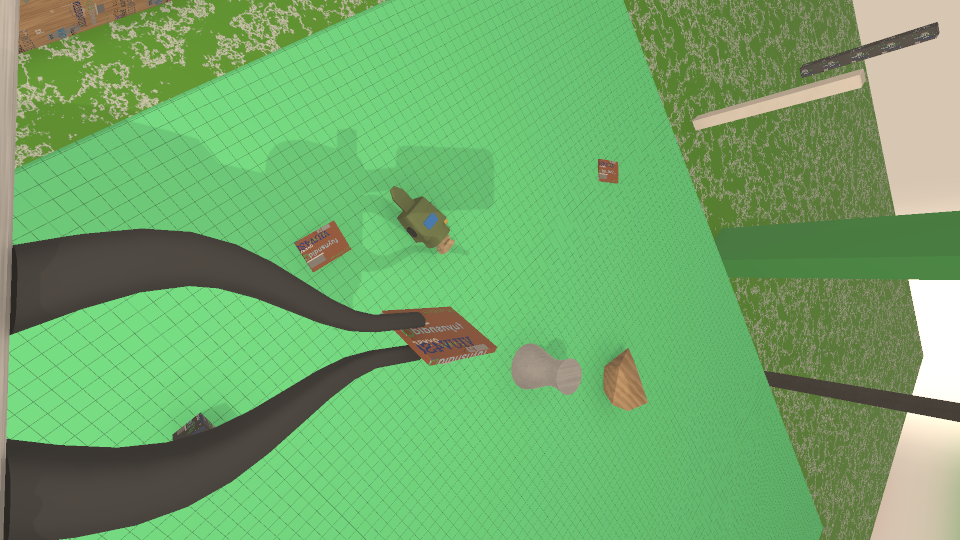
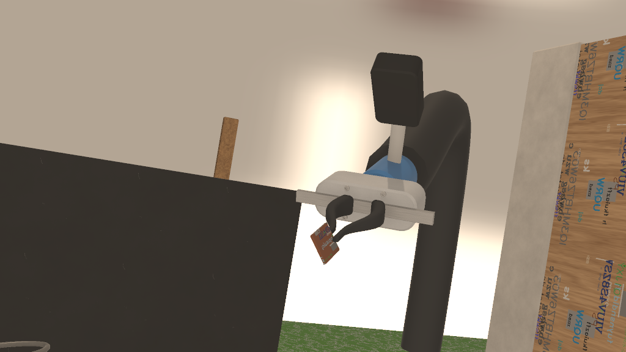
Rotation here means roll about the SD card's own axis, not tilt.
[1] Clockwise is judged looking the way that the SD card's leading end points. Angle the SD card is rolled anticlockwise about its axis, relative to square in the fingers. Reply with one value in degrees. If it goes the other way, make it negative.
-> -30.7
